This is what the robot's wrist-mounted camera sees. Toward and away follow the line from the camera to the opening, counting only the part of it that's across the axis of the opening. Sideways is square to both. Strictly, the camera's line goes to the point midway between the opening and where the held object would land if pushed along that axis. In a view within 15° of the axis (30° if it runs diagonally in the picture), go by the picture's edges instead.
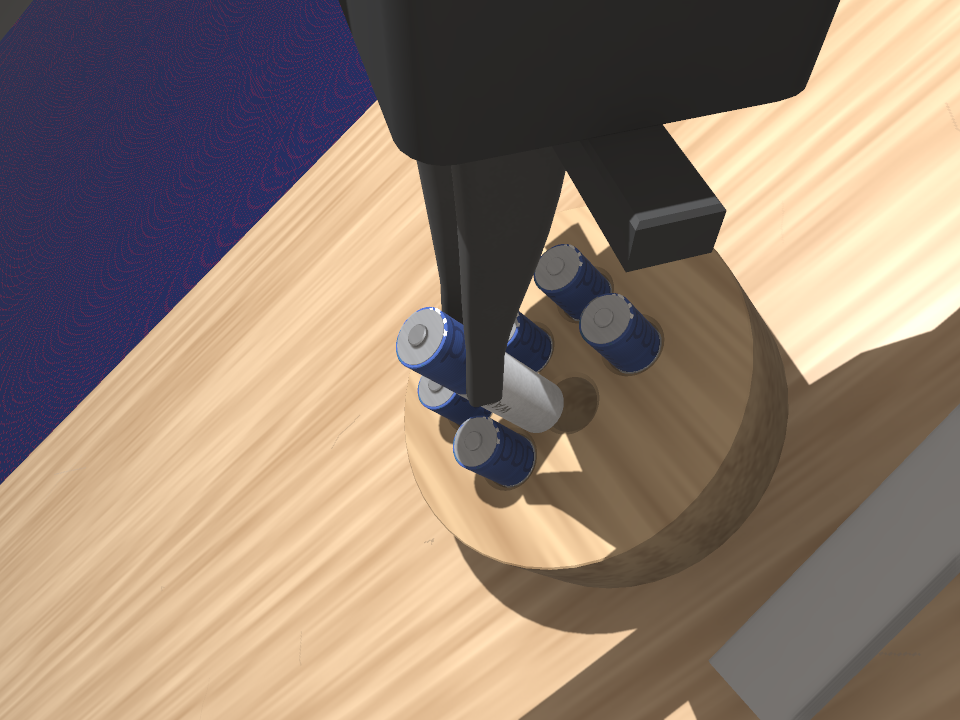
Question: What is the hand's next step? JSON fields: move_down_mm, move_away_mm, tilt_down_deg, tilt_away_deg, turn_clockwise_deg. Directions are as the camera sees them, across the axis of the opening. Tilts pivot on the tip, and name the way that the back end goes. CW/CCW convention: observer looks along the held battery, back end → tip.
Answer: {"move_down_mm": -5.1, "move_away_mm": -3.4, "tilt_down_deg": -2, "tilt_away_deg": -2, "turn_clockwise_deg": 0}
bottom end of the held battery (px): [540, 407]
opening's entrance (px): [568, 402]
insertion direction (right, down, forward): [0.55, 0.36, 0.76]
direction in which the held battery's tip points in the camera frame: [0.59, 0.35, 0.73]

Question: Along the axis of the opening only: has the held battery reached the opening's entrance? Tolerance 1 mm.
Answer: no
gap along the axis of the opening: 4.7 mm
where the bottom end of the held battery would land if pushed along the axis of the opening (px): [549, 412]
